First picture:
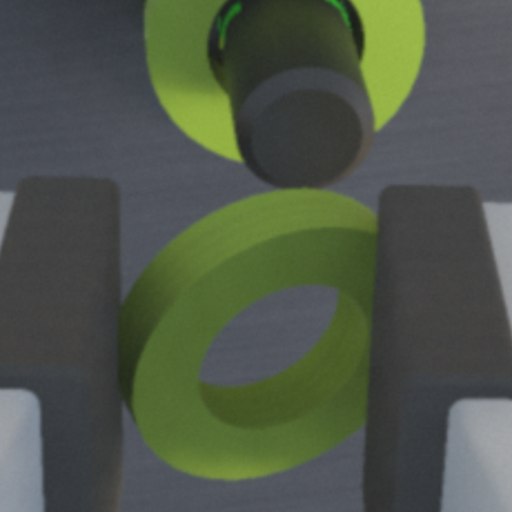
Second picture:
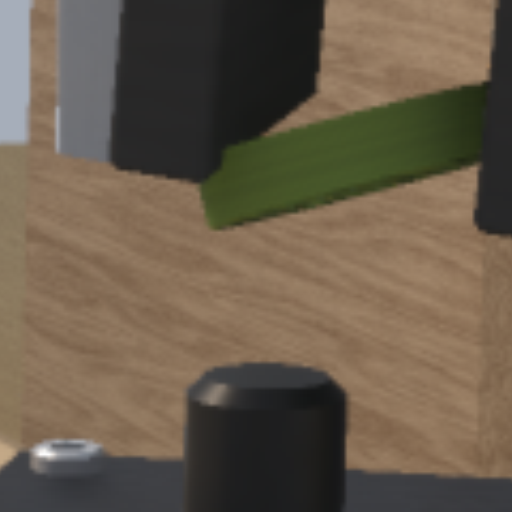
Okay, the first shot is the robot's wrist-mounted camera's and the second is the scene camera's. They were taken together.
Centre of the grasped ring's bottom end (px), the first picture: (256, 316)
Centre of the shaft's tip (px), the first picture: (307, 138)
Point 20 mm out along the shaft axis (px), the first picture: (339, 281)
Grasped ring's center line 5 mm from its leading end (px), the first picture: (283, 358)
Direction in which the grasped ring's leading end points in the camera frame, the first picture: [-0.40, -0.61, 0.68]
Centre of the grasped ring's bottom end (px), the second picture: (373, 189)
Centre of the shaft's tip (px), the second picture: (267, 375)
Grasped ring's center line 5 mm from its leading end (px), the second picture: (355, 119)
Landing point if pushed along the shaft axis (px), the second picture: (367, 358)
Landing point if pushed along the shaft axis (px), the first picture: (243, 230)
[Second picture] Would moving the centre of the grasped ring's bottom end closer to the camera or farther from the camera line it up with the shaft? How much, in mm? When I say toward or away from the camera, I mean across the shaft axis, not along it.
6.7 mm closer
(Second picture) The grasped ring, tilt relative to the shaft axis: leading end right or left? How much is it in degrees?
16 degrees right
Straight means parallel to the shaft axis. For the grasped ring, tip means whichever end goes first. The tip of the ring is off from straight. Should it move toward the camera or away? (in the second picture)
away
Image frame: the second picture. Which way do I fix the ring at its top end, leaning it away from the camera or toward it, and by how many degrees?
Toward the camera, 11°
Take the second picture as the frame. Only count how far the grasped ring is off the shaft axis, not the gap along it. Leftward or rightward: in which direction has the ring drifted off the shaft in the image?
Rightward
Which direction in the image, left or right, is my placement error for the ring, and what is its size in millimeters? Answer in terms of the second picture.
Right, 6.9 mm
